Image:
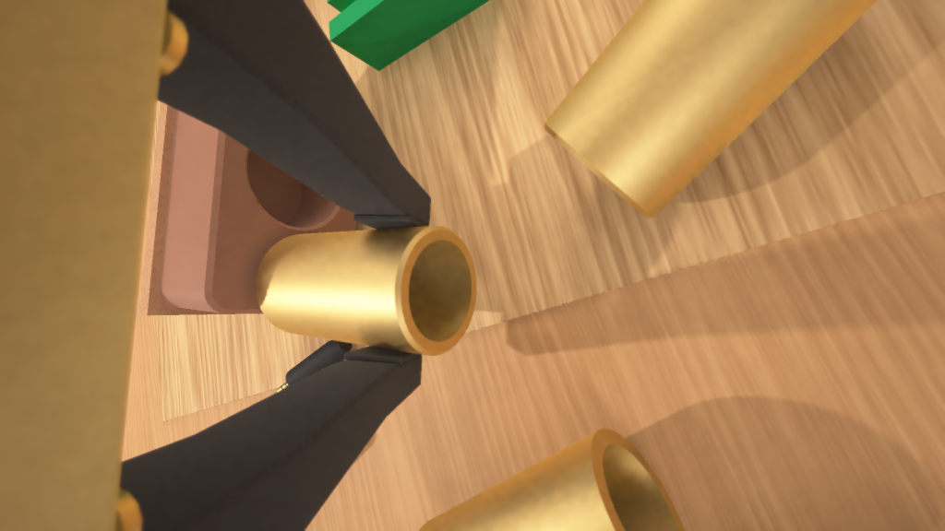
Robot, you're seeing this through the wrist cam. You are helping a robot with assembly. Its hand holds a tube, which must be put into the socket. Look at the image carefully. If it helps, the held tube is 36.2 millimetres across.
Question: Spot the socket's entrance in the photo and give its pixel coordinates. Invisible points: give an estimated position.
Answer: (300,175)

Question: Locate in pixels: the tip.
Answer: (304,283)

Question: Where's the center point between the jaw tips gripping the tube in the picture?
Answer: (401,288)

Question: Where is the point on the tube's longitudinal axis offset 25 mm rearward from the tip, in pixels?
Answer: (350,286)

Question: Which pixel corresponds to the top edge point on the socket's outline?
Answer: (294,122)

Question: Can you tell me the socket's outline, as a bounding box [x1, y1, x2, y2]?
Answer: [249, 121, 342, 227]

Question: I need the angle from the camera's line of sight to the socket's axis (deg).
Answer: 35.4

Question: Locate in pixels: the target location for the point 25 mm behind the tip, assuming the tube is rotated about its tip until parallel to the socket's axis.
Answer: (350,286)

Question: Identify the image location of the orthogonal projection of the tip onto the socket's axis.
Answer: (306,174)

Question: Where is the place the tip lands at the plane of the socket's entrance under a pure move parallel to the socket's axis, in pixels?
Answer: (299,283)

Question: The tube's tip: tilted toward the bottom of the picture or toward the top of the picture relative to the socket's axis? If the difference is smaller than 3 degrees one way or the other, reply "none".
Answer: none

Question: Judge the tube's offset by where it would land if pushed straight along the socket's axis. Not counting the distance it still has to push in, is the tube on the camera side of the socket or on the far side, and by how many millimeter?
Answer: On the camera side, 6 mm.

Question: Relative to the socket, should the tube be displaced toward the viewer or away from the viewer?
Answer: Away from the viewer
